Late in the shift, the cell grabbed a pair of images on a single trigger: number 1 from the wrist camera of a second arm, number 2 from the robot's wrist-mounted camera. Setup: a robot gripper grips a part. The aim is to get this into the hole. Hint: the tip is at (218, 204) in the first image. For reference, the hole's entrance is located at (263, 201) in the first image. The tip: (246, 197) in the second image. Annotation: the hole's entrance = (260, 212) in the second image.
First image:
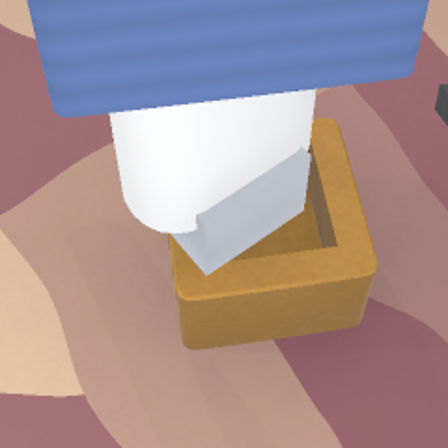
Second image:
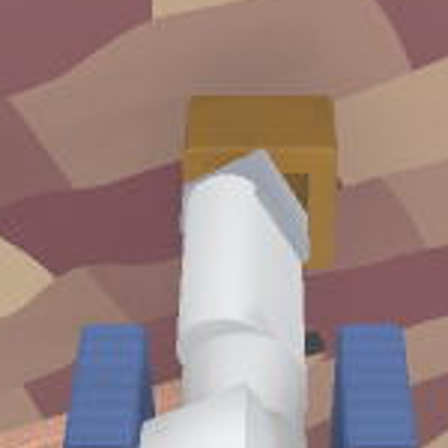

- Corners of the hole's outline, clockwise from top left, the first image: (193, 159), (311, 144), (337, 246), (210, 263)
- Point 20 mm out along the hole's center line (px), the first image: (269, 107)
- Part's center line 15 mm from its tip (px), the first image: (217, 133)
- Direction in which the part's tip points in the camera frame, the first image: [0.03, 0.66, 0.75]
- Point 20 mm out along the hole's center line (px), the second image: (260, 287)
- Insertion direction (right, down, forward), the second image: [0.00, -0.75, 0.67]
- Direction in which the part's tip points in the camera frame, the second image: [0.00, -0.75, 0.67]
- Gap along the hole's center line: 4 mm
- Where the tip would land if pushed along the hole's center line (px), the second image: (246, 182)
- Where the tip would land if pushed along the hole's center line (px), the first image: (219, 222)

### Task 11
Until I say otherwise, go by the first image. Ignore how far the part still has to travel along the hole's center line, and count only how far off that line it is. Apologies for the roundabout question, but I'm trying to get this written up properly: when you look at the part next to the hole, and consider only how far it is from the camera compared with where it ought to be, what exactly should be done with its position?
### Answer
Move it farther from the camera

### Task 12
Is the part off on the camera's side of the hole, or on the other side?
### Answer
the camera's side

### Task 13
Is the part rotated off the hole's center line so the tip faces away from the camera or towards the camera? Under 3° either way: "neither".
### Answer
neither

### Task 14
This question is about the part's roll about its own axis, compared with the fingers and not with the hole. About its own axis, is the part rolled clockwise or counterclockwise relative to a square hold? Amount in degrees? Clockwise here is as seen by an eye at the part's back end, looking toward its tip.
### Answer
29° counterclockwise

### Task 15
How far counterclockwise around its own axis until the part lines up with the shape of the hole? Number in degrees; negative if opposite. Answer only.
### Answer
-29

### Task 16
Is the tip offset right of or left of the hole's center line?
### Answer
Left

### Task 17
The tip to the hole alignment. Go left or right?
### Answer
Right
